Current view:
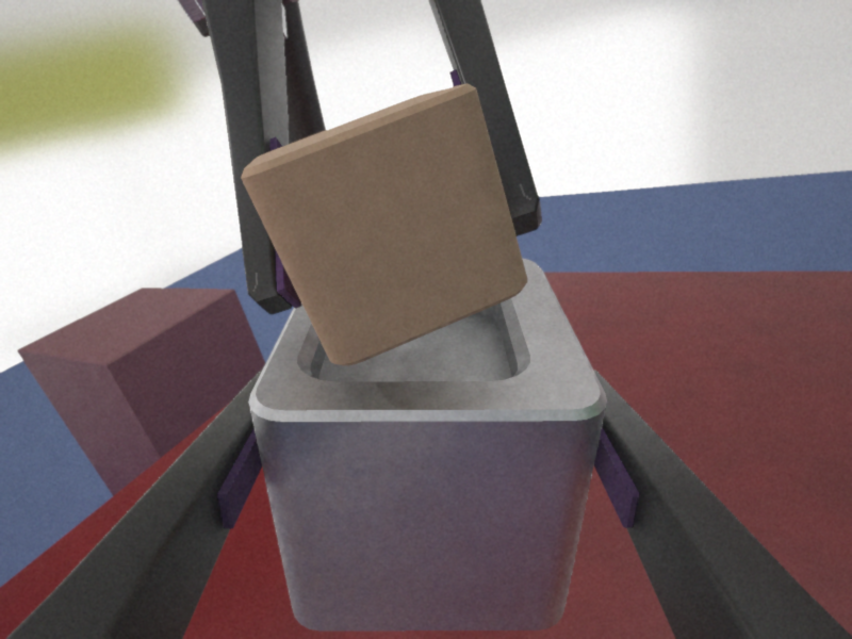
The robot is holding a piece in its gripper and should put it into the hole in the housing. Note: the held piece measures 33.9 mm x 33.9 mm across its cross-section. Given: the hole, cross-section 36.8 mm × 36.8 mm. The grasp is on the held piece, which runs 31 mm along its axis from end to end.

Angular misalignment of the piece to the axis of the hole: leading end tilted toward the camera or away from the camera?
Toward
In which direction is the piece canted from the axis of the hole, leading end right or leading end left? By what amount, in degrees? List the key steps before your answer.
Leading end at (414, 297)
30 mm back along its center line: (350, 130)
If it were straight, that would be at (411, 120)
The difference has a component of 61.4 px left
At about 6.47 px/mm, that's 61.4 / 6.47 = 9.5 mm
Its back end leans asin(9.5 / 30) = 18° that way, so its leading end points right
=> Right, 18°
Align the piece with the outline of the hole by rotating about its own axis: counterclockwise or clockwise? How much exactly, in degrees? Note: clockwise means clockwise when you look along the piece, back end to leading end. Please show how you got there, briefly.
Across its leading end, its midline runs from (331, 332) to (494, 264)
Matched to the hole, that would run from (332, 322) to (500, 271)
So it's rolled about 15° counterclockwise
=> Clockwise, 15°
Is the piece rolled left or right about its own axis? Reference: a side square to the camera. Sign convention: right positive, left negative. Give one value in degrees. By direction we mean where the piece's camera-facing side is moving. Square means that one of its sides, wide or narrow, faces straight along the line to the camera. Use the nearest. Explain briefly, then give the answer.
Across its leading end, its midline runs from (331, 332) to (494, 264)
Square to the camera, that would run from (331, 329) to (496, 266)
So it's rolled about 5° right
=> 5
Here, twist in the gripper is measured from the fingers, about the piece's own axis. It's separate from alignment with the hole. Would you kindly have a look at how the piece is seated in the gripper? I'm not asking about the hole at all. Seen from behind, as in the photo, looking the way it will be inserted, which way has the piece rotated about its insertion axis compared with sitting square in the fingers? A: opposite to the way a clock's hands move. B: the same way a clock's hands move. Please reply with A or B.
A
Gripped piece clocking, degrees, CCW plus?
+15°
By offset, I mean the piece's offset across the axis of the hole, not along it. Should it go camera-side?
No.
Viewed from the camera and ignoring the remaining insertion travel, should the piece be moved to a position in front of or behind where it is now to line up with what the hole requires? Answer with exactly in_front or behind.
behind
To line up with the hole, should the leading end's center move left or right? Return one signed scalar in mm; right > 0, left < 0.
0.1
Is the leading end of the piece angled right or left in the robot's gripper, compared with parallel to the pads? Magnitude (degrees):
0°
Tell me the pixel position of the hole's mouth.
(415, 321)
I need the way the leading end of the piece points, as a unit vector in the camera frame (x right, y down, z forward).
[0.32, 0.85, 0.41]
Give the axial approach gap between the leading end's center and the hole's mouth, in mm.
7.8 mm
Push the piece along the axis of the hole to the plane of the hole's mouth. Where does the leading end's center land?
(414, 335)
